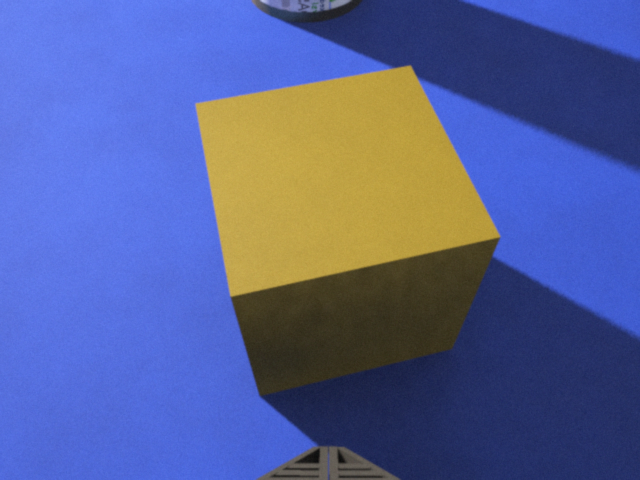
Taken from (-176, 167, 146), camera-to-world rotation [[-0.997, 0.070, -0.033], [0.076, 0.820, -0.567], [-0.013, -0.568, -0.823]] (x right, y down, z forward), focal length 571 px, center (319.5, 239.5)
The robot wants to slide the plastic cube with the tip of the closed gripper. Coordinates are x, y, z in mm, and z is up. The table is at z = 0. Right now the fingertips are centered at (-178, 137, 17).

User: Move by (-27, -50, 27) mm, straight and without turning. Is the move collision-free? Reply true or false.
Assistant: false

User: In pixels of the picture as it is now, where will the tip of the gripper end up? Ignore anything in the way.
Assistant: (428, 196)

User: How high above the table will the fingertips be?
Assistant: 44 mm
